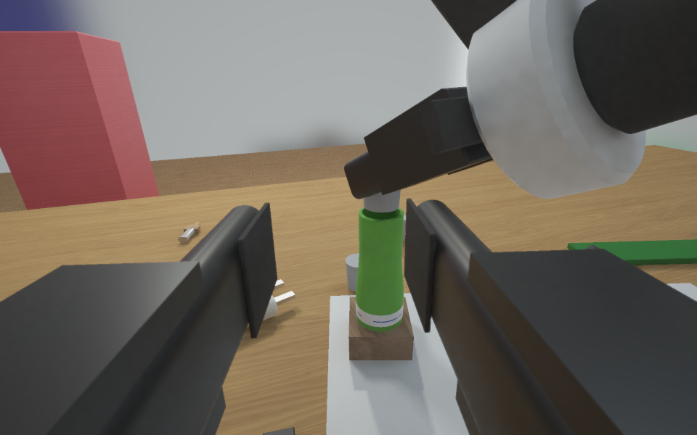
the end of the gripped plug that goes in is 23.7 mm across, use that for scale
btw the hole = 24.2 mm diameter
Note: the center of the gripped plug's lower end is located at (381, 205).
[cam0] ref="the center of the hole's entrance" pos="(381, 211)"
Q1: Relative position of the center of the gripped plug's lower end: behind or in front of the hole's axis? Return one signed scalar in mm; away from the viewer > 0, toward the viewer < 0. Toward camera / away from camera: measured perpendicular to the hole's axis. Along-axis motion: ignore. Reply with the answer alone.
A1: 0.0
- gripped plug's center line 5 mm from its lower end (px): (381, 198)
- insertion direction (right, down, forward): [0.02, 0.92, 0.40]
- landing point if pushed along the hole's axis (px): (381, 211)
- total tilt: 0°
